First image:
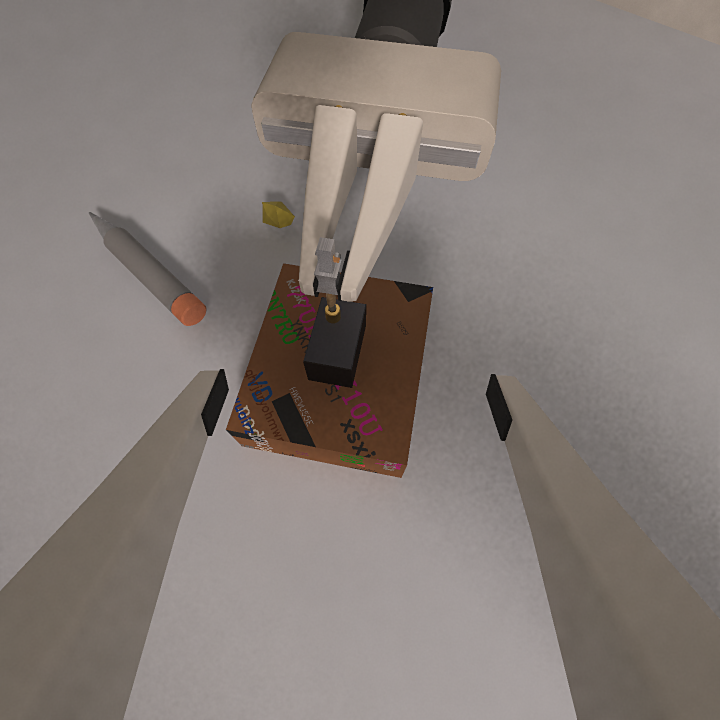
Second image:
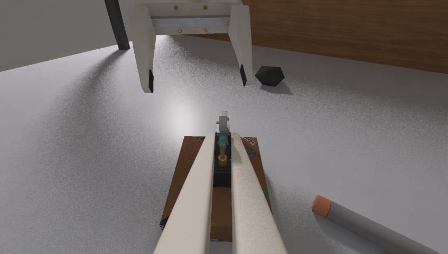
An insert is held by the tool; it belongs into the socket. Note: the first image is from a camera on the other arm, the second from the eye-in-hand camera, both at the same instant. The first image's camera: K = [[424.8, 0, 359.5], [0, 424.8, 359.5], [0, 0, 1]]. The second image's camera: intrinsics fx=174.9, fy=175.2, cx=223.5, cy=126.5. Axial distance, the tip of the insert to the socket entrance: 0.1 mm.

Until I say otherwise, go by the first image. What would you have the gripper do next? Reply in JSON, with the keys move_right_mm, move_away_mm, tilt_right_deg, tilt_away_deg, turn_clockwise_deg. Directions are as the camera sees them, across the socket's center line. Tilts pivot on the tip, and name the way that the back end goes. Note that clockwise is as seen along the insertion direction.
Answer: {"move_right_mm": 0.0, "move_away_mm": 0.0, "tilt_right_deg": 0, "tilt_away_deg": 0, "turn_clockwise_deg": 0}
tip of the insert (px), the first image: [332, 308]
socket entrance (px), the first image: [332, 309]
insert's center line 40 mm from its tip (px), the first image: [326, 256]
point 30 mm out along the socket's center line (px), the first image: [328, 271]
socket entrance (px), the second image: [222, 157]
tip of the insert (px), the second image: [222, 156]
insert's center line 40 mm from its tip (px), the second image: [223, 121]
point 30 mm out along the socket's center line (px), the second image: [223, 131]
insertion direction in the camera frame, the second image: [-0.02, 0.78, 0.62]
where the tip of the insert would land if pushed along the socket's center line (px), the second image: [222, 157]
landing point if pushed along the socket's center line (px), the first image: [332, 309]
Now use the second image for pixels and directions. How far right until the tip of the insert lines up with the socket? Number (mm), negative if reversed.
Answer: 0.0
